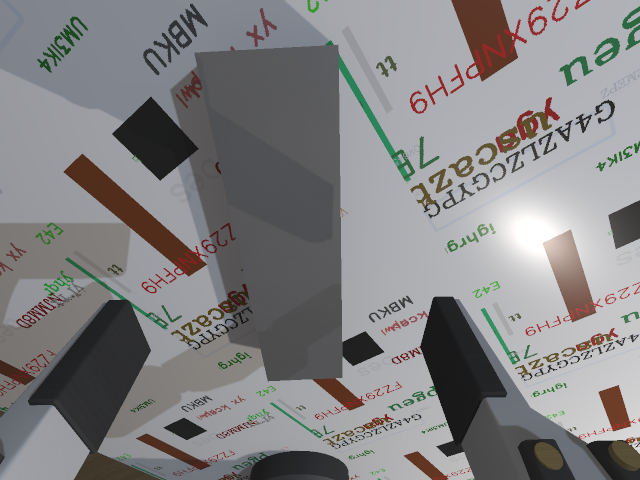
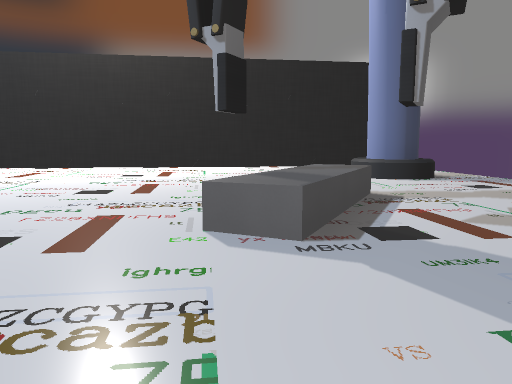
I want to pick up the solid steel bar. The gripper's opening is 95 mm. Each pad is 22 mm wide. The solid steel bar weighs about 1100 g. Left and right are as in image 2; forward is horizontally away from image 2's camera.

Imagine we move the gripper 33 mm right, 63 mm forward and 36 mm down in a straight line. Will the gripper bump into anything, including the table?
No
